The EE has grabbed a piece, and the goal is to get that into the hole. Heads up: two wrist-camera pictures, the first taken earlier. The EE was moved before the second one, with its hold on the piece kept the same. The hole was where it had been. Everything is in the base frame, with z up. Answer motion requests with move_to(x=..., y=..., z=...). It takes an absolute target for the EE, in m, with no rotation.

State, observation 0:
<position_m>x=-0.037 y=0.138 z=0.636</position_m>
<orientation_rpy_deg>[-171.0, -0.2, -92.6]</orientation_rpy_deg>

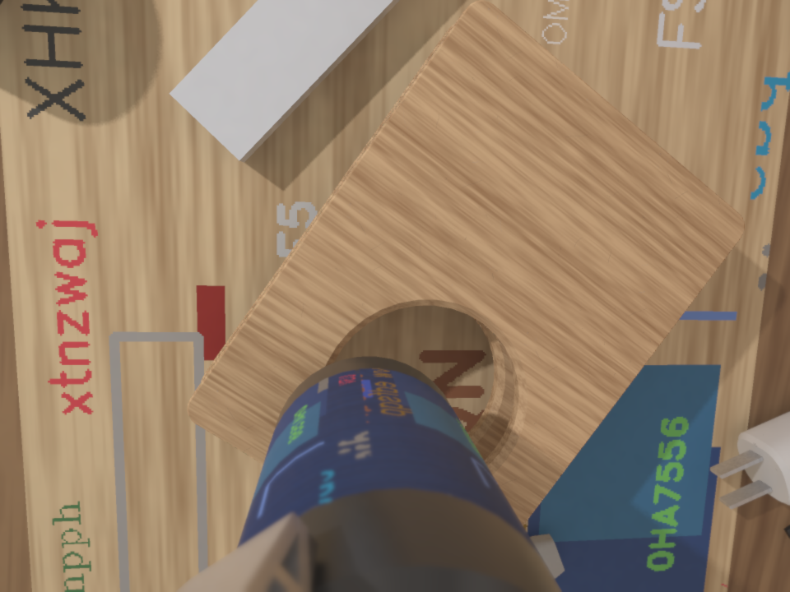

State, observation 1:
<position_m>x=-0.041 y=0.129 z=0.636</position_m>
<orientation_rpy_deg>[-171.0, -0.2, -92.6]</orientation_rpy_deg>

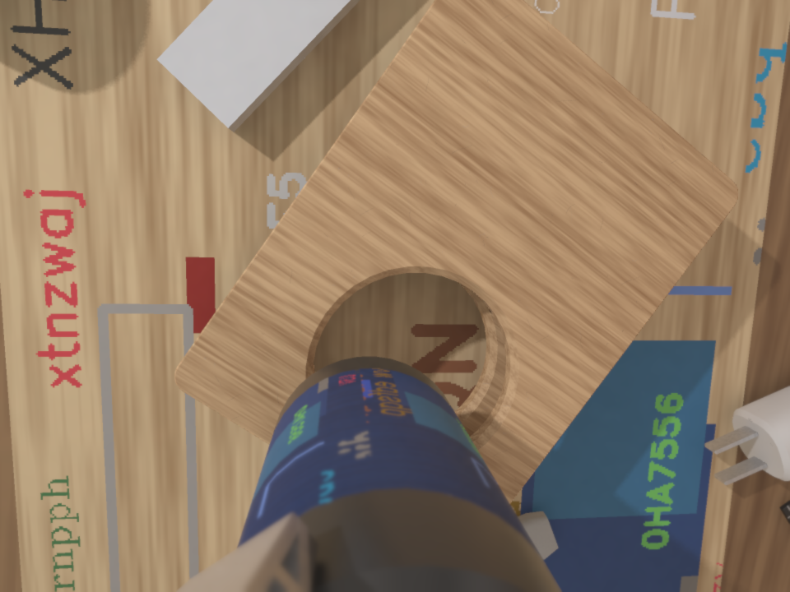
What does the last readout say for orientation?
[-171.0, -0.2, -92.6]
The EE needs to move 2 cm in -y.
move_to(x=-0.041, y=0.109, z=0.636)
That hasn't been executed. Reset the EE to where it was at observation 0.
move_to(x=-0.037, y=0.138, z=0.636)
